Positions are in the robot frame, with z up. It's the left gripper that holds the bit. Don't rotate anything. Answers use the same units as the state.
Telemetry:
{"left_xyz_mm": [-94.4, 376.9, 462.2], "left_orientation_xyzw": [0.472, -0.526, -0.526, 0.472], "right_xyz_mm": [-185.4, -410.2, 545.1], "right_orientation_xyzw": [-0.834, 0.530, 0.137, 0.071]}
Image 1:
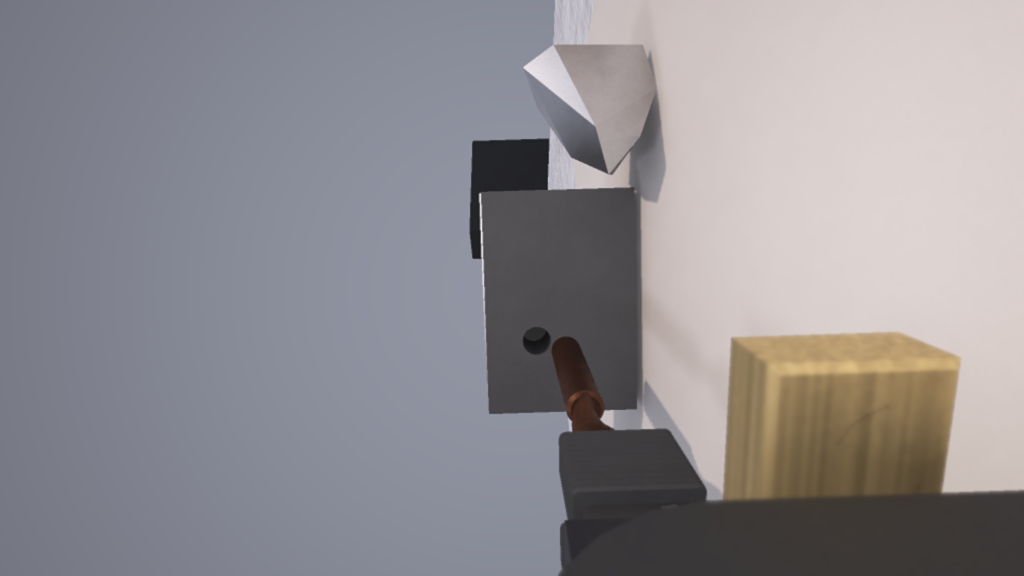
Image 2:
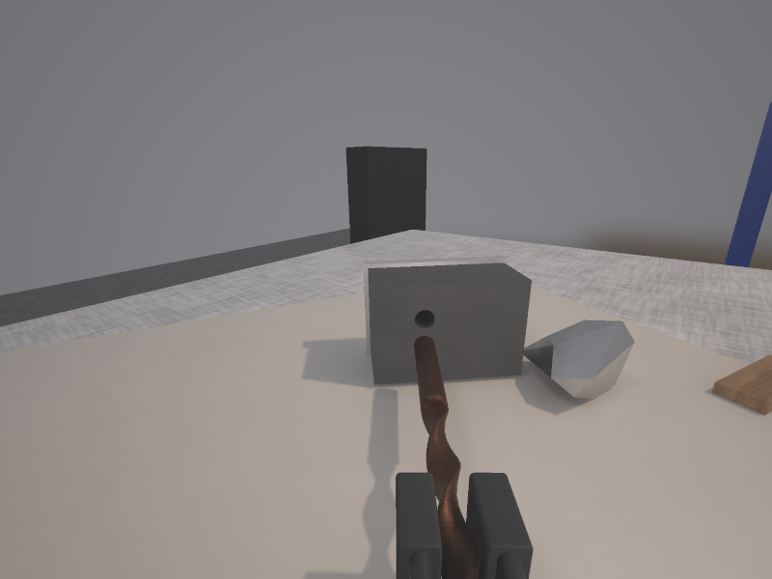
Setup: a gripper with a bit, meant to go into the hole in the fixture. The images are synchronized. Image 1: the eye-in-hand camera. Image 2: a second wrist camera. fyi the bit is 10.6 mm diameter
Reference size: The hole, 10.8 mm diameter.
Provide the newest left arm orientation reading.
[0.472, -0.526, -0.526, 0.472]
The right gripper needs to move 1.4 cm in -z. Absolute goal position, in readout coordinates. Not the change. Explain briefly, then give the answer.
Now at [-185.4, -410.2, 545.1]
Move by [0.0, 0.0, -14.0]
x: -185.4 + 0.0 = -185.4
y: -410.2 + 0.0 = -410.2
z: 545.1 - 14.0 = 531.1
=> [-185.4, -410.2, 531.1]
